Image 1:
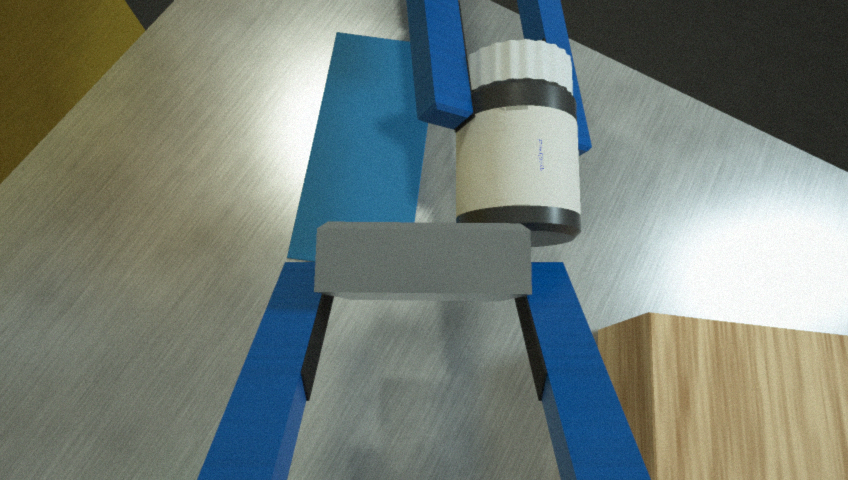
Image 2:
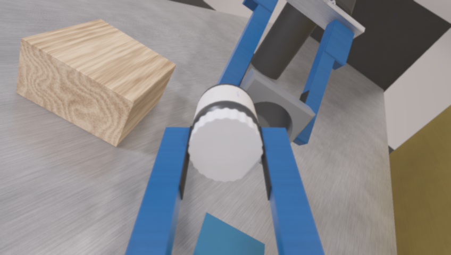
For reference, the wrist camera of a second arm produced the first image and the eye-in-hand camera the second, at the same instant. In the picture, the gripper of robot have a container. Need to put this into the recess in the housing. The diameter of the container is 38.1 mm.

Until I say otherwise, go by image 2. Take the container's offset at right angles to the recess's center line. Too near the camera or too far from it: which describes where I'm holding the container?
Too near the camera.
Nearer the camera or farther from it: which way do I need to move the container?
Farther from it.
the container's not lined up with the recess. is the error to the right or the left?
to the left
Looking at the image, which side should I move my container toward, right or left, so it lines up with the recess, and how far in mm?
Right, 23.7 mm
